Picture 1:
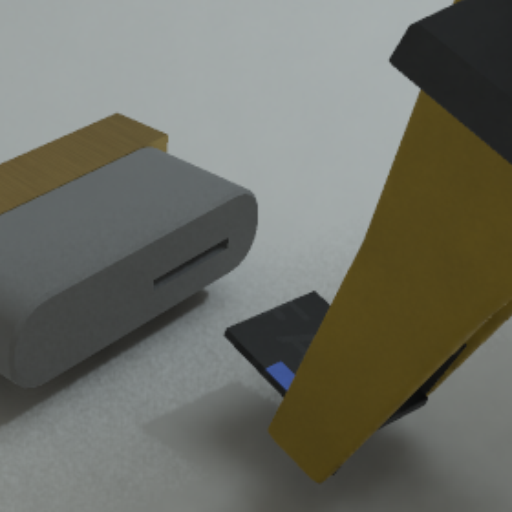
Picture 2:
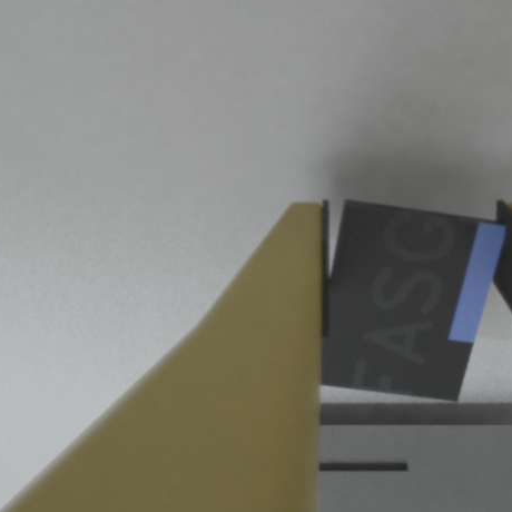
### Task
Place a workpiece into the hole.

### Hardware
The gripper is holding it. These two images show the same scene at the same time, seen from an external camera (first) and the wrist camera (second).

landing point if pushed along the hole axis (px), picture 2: [378, 480]
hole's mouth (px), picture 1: [191, 263]
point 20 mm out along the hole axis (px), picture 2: [344, 395]
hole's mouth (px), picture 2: [342, 464]
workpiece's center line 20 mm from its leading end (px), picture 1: [338, 380]
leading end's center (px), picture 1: [269, 312]
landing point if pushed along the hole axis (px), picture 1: [172, 262]
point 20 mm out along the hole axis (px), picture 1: [266, 301]
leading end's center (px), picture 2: [384, 389]
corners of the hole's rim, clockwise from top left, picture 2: [277, 458], [408, 458], [409, 471], [276, 471]
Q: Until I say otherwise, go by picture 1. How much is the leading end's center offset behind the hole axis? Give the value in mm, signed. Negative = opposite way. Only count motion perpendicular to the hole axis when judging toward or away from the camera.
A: -7.0
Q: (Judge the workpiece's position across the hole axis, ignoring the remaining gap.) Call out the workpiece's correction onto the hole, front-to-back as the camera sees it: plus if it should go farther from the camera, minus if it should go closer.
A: +7.0 mm
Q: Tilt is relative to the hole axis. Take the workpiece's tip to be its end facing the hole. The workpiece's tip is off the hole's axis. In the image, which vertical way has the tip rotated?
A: Up
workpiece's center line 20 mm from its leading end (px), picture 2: [409, 283]
